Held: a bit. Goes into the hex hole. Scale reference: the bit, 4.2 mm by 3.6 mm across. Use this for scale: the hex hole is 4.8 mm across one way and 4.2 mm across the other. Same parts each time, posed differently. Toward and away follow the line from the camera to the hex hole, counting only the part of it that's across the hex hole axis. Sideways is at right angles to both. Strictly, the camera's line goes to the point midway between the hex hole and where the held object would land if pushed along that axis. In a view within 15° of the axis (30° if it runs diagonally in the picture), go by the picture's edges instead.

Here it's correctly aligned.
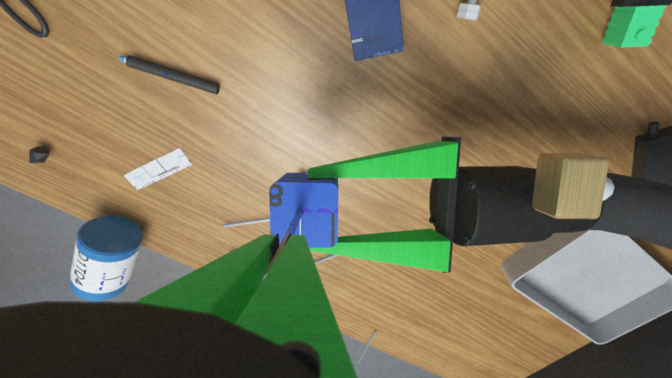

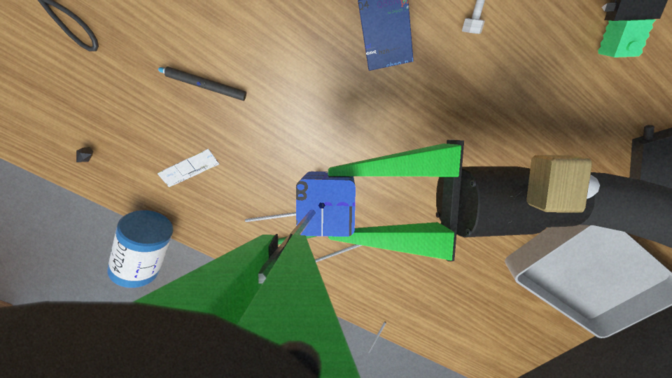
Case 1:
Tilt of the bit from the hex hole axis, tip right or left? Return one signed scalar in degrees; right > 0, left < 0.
5
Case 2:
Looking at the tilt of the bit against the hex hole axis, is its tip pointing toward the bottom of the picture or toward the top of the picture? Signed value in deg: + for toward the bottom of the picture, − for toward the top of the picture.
0
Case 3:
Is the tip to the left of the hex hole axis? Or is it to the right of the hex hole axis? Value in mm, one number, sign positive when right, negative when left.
-3
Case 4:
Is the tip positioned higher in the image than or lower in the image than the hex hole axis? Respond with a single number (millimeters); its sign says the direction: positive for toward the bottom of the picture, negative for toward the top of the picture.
-3

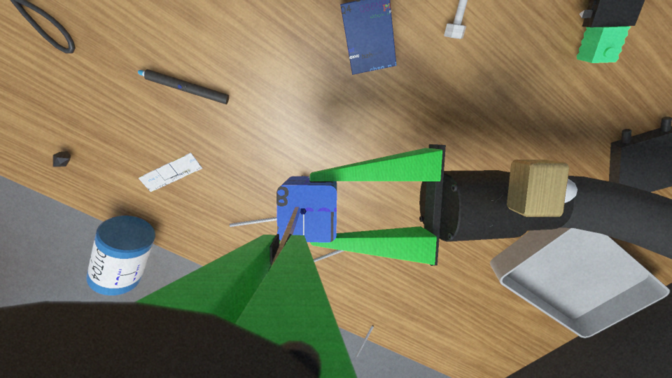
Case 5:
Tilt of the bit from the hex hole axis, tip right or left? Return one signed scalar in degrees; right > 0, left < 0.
-1
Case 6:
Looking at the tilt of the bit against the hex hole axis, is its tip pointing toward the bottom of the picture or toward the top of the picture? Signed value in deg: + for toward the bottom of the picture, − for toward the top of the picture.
-2
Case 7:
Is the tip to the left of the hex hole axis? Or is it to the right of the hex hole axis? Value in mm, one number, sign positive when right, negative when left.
0
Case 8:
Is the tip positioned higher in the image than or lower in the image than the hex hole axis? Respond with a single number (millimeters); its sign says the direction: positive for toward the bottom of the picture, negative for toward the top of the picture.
-7
